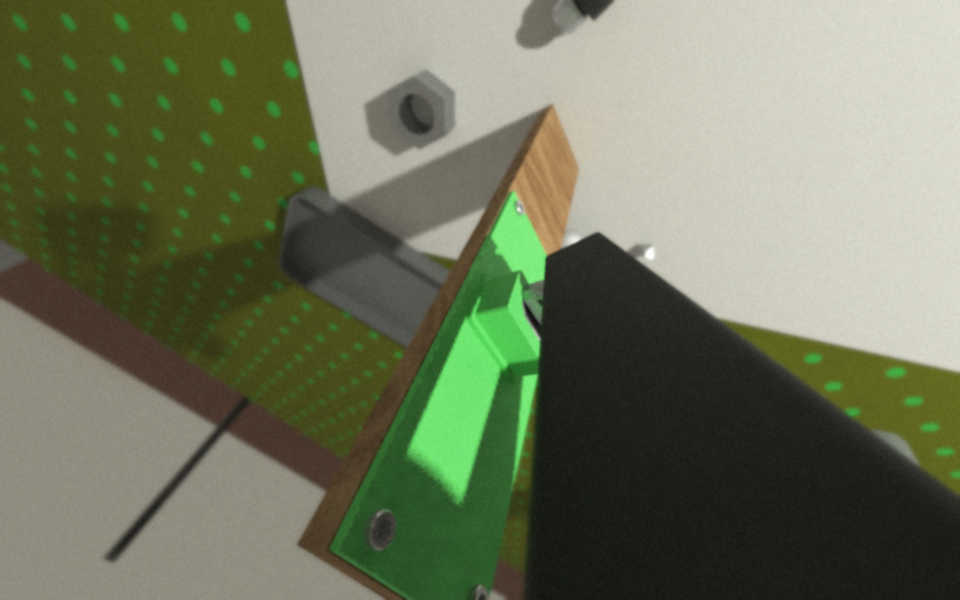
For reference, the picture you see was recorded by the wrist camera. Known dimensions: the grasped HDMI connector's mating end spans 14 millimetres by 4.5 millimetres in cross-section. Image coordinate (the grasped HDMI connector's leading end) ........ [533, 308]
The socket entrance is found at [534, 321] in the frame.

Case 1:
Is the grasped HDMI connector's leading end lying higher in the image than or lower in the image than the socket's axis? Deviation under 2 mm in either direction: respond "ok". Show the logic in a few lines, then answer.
Tip at [533, 308], socket at [534, 321]
Gap along the axis ≈ 0.5 mm
Pushed straight in, it lands at [532, 309]
Its miss has a component of 12.7 px up in the image
Scale that way ≈ 3.52 px/mm
Offset = 12.7 / 3.52 = 3.6 mm
=> Higher
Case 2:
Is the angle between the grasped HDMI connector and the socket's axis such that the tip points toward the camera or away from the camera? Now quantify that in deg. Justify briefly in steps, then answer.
If it were straight, the grasped HDMI connector would be seen about 67° from end-on
It's seen about 65° from end-on
Its back end leans 67 - 65 = 2° toward the camera, so its tip points away from the camera
=> Away, 2°
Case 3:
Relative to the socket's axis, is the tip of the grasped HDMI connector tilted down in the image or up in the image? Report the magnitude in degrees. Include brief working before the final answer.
Tip at [533, 308]
10 mm back along its center line: [566, 299]
If it were straight, that would be at [567, 301]
The difference has a component of 1.7 px up in the image
At about 3.7 px/mm, that's 1.7 / 3.7 = 0.5 mm
Its back end leans asin(0.5 / 10) = 3° that way, so its tip points down in the image
=> Down, 3°
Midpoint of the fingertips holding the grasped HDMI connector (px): [591, 287]
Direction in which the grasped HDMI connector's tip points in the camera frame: [-0.80, 0.26, 0.54]
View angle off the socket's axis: 66°
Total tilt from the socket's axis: 3°
